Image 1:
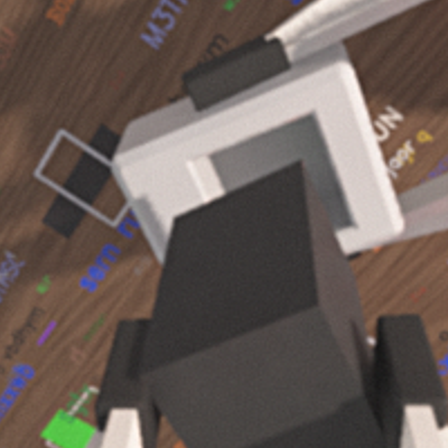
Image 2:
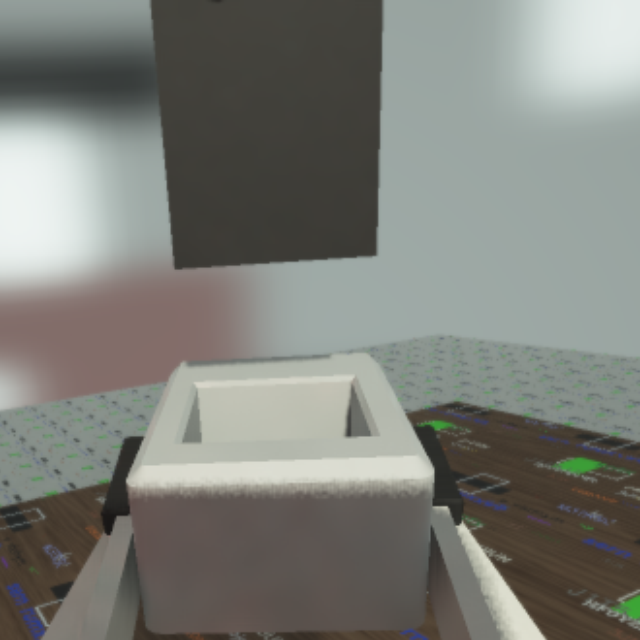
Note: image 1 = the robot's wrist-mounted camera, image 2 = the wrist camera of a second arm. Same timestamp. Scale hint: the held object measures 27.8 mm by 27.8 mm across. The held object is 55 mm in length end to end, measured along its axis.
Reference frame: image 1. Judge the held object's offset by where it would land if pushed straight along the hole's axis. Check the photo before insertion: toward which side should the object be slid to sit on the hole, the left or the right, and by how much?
The right, 2.0 mm

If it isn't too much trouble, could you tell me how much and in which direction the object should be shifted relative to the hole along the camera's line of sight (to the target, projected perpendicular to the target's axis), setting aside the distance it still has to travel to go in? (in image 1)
0.7 mm toward the camera

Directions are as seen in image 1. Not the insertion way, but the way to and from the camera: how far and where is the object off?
0.7 mm too far from the camera

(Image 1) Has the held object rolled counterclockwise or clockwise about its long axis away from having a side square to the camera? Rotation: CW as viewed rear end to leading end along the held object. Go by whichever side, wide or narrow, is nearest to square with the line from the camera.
Counterclockwise

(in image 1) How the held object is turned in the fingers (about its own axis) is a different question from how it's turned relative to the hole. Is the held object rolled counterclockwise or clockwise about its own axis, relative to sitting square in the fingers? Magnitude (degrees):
24° counterclockwise

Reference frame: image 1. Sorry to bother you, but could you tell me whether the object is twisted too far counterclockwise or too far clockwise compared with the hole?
Counterclockwise

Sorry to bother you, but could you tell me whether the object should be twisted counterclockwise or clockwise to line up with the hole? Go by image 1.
Clockwise

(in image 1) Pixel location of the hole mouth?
(274,196)

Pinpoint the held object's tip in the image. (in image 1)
(265,247)

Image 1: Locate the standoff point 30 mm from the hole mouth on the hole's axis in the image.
(276,255)

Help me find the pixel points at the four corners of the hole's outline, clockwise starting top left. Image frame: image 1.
(190,163), (312,113), (354,227), (240,269)

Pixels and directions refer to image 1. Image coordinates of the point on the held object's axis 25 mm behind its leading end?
(266,309)

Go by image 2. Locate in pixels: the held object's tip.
(269,250)

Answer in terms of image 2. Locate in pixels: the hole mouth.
(274,405)

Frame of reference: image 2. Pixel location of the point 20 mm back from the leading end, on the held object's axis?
(264,105)

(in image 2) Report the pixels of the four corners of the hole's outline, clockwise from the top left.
(197,383), (351,376), (373,433), (179,441)

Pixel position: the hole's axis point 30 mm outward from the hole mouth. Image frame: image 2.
(267,215)

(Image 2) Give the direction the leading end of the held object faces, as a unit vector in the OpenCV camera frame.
[0.07, 0.91, 0.41]

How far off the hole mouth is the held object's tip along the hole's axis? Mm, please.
24.8 mm

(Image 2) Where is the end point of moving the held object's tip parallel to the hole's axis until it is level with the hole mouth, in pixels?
(274,401)

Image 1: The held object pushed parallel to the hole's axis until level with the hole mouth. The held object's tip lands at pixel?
(265,199)

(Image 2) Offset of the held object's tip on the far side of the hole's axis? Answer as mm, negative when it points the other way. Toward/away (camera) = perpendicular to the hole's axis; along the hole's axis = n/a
2.2

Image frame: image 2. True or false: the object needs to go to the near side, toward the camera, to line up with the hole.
True
